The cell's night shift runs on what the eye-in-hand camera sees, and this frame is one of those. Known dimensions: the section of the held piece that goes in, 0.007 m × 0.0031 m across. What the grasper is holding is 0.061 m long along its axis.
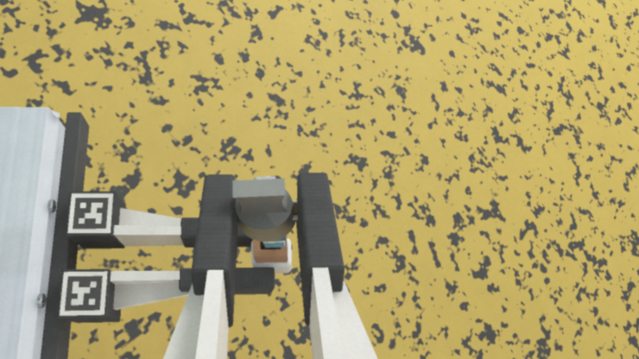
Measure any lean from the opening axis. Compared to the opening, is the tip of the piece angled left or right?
Right.

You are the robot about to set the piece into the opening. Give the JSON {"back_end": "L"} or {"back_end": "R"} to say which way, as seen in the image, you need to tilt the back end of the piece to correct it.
{"back_end": "R"}

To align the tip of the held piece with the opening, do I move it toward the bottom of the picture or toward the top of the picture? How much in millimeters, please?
Down, 0.2 mm

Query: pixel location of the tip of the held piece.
(274, 243)

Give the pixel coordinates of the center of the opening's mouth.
(270, 244)

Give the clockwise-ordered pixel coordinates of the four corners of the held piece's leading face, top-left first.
(264, 239), (284, 238), (284, 247), (264, 247)

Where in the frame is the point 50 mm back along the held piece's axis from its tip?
(262, 201)

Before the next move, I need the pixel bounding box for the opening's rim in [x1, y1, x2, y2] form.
[259, 239, 280, 249]

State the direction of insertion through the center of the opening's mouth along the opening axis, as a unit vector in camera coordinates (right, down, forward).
[0.03, 0.31, 0.95]

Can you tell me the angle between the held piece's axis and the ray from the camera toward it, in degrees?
12.7°

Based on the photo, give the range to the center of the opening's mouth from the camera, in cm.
18.4 cm

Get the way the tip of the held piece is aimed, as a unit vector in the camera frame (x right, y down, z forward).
[0.06, 0.31, 0.95]

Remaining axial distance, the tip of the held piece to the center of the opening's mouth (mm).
Unclear from nearly end-on: roughly 0 to 16 mm. A look from the side would settle it.

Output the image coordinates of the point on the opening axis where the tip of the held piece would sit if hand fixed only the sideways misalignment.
(269, 243)

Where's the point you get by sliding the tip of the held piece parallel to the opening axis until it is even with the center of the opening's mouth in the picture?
(274, 244)
